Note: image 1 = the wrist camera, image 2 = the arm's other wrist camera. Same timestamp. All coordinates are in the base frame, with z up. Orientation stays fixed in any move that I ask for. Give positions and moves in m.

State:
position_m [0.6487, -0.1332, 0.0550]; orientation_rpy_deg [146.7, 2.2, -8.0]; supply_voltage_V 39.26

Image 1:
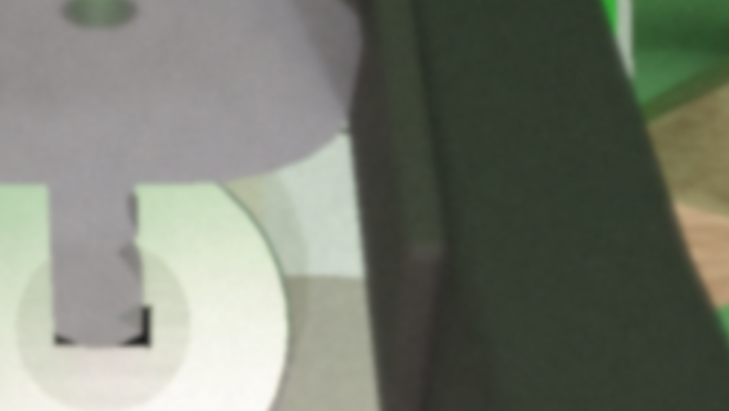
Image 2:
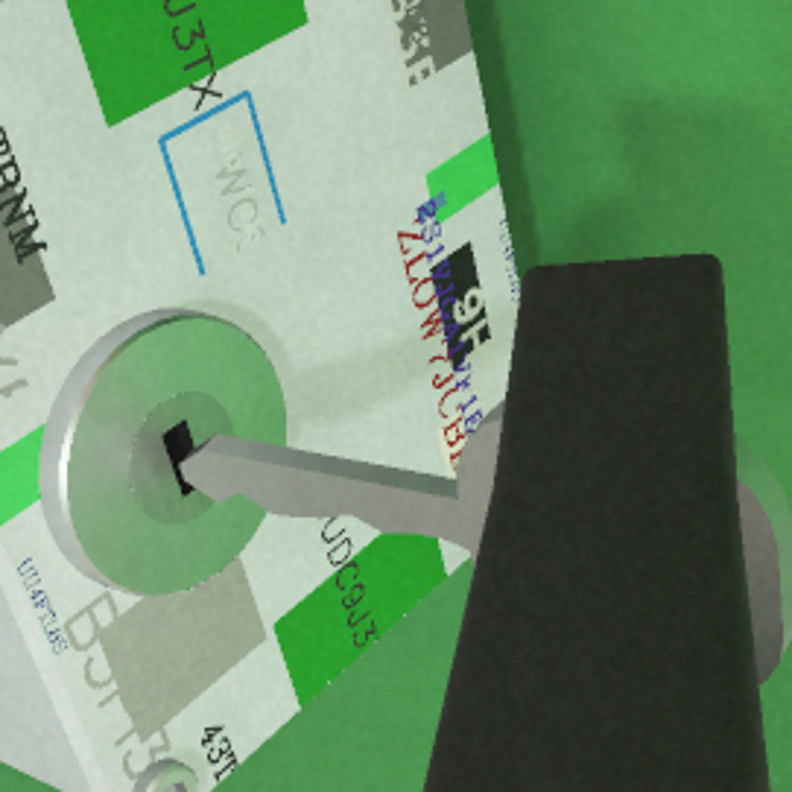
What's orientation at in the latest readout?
[146.7, 2.2, -8.0]
